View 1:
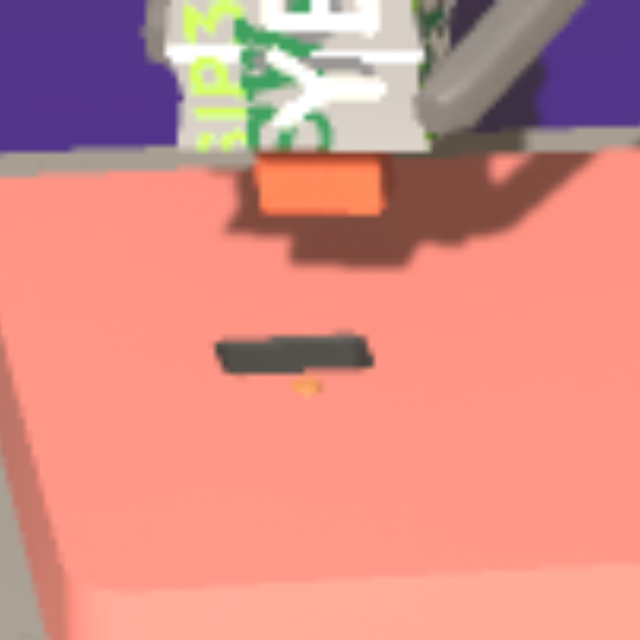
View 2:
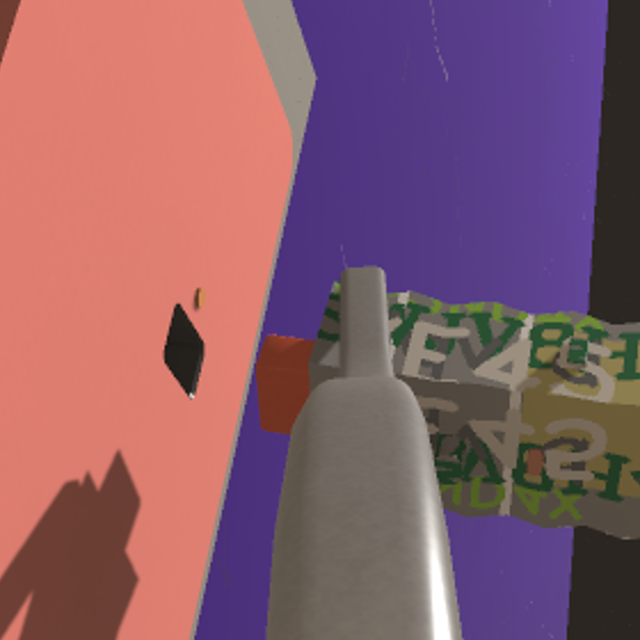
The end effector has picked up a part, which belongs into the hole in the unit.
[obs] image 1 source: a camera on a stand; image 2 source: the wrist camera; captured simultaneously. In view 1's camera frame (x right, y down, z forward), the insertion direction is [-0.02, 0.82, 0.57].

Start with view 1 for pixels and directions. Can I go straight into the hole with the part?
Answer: No. Tilt the part's tail end 5° right, pivoting on its leading end. Twist it 22° counterclockwise, as seen from its tail end. Shift the part 2.3 mm left and 4.0 mm toward the camera. Then guide it straight in.
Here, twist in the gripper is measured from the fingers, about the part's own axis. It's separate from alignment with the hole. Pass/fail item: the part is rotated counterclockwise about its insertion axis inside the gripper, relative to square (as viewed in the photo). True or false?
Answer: True
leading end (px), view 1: (328, 201)
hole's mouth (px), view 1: (294, 354)
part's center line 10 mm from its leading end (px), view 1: (315, 58)
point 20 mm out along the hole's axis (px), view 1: (294, 69)
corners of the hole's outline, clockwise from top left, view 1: (217, 342), (358, 334), (371, 366), (228, 374)
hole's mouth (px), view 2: (185, 352)
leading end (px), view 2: (263, 382)
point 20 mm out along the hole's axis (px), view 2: (387, 370)
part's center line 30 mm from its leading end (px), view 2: (589, 425)
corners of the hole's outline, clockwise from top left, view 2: (176, 303), (204, 347), (193, 398), (163, 356)
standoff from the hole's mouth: 9.3 mm
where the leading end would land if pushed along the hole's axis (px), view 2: (168, 374)
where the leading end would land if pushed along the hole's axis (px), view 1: (328, 331)
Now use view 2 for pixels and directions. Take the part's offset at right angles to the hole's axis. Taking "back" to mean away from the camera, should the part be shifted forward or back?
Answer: back
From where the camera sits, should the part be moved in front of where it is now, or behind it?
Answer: behind
